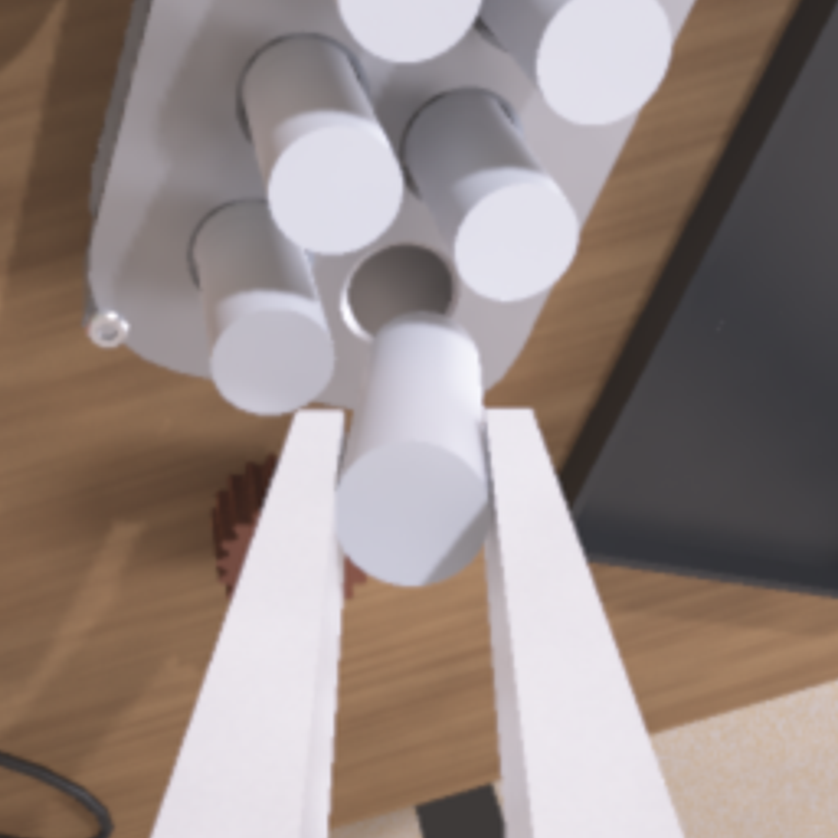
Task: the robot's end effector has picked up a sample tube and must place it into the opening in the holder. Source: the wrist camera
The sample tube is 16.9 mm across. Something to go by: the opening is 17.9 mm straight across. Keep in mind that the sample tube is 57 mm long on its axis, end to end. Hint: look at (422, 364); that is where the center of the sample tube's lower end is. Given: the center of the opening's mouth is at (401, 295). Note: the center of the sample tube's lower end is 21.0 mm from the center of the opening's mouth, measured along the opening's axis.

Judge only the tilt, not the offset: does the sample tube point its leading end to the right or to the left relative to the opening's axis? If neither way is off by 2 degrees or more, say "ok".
right
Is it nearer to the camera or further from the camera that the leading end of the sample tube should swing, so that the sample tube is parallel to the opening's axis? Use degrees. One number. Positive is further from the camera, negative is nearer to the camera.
-20
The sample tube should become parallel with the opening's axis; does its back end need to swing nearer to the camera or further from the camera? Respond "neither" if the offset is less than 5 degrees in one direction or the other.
further
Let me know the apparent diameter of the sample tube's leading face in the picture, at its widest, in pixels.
101 px
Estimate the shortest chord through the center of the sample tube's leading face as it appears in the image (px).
96 px
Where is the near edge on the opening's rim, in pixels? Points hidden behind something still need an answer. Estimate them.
(383, 250)
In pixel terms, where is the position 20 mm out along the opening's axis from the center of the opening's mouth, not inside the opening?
(426, 359)
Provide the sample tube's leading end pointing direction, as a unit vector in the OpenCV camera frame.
[0.05, -0.38, 0.92]
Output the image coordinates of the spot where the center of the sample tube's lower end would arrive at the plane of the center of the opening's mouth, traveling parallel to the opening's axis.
(395, 297)
